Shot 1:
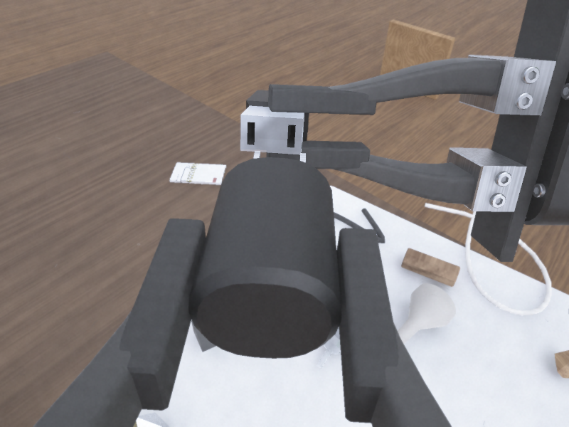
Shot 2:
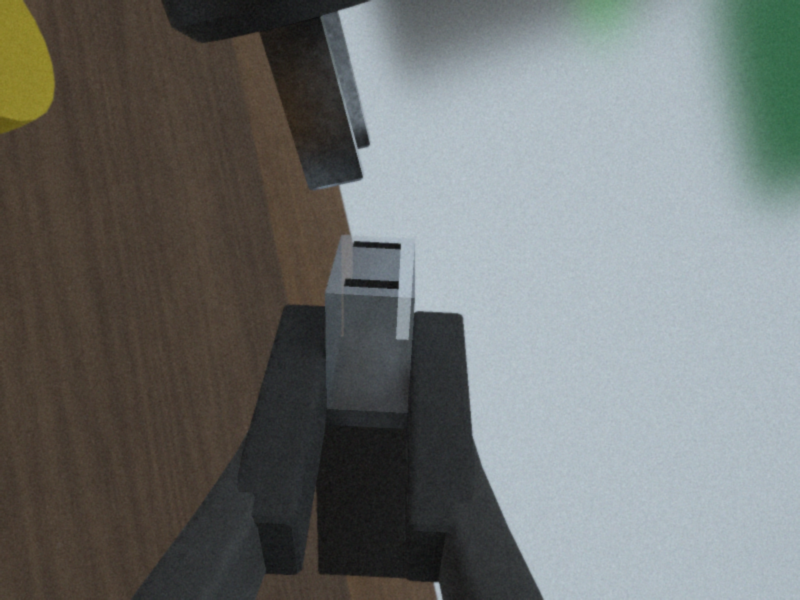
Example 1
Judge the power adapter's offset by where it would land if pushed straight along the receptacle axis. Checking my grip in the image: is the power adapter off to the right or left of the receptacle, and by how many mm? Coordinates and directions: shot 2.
Left, 4.3 mm
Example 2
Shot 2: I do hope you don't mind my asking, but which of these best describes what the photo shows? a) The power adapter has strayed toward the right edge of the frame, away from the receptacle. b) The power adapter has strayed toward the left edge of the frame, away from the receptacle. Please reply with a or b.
b
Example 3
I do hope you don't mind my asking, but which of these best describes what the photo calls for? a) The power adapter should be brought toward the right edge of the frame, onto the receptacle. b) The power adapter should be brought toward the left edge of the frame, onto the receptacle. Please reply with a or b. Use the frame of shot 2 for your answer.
a
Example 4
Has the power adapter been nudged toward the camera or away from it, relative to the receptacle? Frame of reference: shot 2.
Toward it
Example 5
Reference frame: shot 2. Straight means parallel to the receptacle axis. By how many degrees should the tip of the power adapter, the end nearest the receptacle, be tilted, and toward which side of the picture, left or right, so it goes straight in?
16° to the left
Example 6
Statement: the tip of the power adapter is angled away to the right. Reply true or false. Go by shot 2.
true
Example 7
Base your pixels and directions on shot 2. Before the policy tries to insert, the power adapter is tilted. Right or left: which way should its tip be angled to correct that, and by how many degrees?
Left, 16 degrees
